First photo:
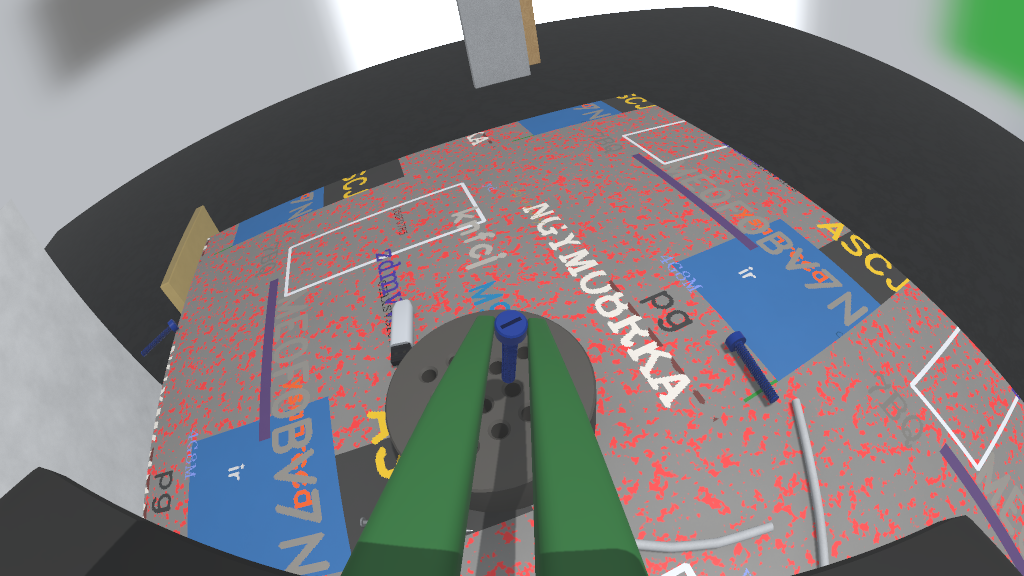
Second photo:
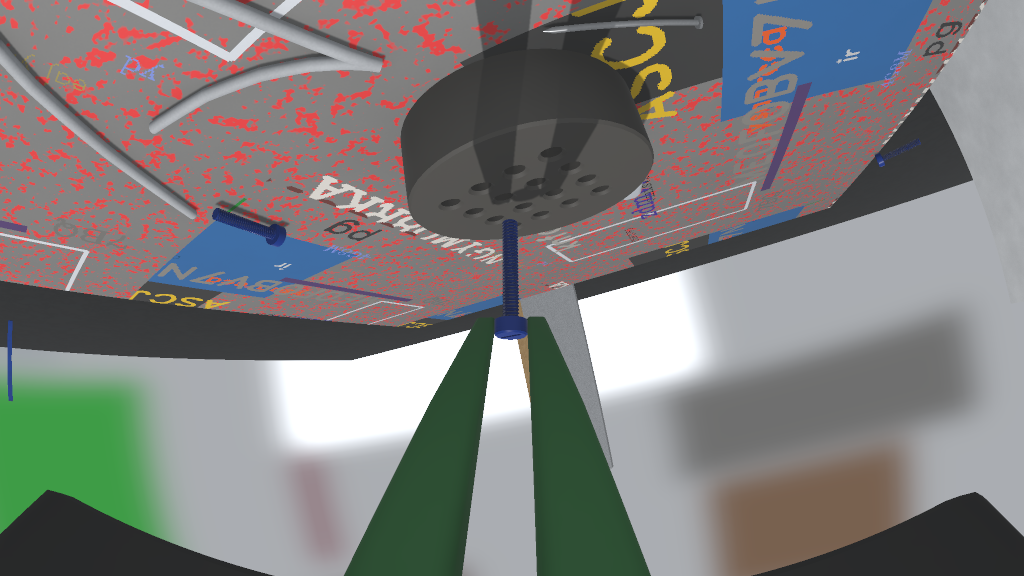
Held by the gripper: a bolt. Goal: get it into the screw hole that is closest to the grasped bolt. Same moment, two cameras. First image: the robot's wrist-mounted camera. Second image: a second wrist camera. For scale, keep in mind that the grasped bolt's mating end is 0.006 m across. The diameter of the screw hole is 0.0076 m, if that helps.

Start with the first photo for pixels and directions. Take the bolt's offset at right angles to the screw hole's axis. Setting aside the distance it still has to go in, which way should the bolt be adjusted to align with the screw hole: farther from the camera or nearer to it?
Farther
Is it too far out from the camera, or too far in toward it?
Too far in toward the camera, 1.1 mm.
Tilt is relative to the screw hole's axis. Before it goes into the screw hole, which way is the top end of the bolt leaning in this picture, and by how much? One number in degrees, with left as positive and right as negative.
-8°
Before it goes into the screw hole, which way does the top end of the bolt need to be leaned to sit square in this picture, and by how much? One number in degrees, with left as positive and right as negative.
8°
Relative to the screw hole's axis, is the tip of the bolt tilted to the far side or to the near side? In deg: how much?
11° to the far side
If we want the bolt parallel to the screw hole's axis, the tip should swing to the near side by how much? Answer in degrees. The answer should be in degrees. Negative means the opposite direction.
11
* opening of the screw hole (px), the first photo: [512, 388]
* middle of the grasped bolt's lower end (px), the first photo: [508, 377]
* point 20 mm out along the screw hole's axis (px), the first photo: [504, 362]
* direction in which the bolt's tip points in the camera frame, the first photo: [-0.03, 0.59, 0.80]
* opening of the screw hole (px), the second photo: [504, 199]
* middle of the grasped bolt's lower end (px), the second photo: [509, 222]
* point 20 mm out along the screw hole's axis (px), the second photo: [514, 246]
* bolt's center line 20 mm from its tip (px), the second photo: [510, 270]
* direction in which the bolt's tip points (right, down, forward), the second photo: [-0.01, -0.93, 0.36]
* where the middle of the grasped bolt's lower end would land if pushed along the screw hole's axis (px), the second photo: [504, 197]
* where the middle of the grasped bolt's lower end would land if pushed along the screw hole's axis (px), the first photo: [512, 390]
